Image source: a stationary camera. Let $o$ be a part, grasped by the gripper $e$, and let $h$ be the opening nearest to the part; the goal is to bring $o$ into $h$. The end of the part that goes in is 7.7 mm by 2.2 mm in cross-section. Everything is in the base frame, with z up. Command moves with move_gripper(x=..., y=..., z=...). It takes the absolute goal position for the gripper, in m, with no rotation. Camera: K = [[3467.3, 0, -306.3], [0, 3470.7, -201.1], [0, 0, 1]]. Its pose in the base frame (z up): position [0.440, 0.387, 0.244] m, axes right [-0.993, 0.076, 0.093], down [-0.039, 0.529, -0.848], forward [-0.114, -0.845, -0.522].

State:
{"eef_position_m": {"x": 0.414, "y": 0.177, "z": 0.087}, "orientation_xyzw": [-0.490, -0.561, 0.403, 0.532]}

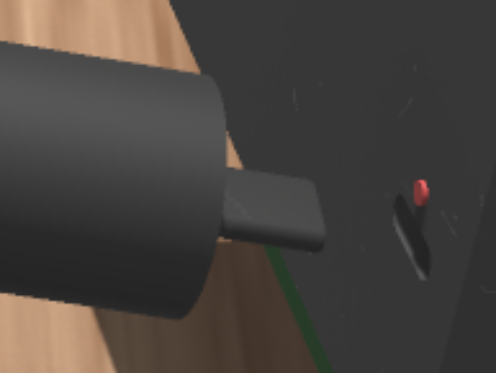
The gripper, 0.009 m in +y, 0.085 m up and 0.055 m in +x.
move_gripper(x=0.469, y=0.186, z=0.172)

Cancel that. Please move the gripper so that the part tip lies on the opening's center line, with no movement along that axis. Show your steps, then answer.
Now at {"x": 0.414, "y": 0.177, "z": 0.087}
Move by {"x": 0.000, "y": -0.001, "z": -0.003}
x: 0.414 + 0.000 = 0.414
y: 0.177 - 0.001 = 0.176
z: 0.087 - 0.003 = 0.084
=> move_gripper(x=0.414, y=0.176, z=0.084)

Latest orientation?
[-0.490, -0.561, 0.403, 0.532]
